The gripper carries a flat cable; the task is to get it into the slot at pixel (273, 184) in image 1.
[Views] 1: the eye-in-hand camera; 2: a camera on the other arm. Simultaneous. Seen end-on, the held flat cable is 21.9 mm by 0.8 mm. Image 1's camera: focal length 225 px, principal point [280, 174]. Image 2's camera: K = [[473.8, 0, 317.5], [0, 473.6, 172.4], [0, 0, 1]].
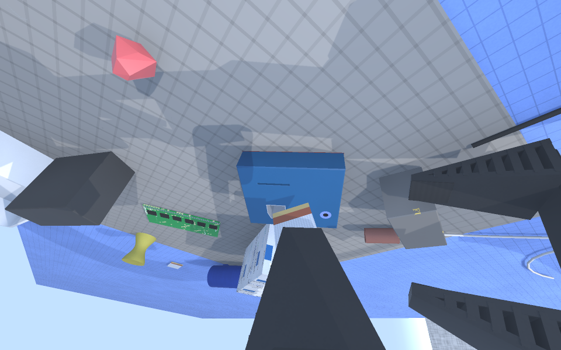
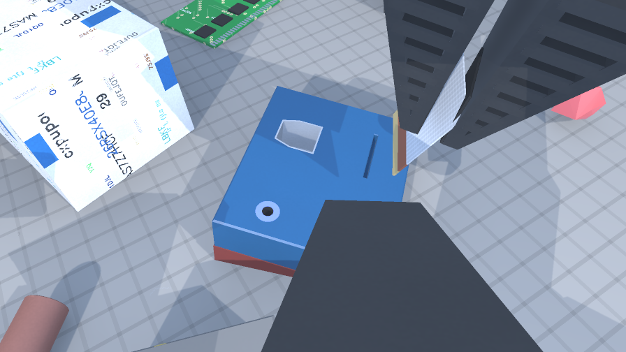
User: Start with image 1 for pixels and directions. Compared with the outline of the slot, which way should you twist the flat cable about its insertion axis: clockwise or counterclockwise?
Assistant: Twist it clockwise.
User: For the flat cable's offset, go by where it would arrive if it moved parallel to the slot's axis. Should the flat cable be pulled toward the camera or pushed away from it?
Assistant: pushed
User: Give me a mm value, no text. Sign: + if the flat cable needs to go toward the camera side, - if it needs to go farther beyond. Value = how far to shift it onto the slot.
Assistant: -7.9
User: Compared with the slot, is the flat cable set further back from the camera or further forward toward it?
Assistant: Further forward
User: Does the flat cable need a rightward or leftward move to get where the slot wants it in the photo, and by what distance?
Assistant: Leftward, 13.6 mm
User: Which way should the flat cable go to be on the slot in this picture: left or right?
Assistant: left
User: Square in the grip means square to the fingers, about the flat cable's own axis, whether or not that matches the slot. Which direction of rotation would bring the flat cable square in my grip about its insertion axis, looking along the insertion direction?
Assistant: Clockwise
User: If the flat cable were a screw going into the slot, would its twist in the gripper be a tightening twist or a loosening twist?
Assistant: It would be a loosening twist of 18 degrees.
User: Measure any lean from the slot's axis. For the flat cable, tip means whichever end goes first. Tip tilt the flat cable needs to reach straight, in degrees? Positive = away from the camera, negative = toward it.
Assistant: -15°
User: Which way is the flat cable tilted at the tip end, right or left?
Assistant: Left
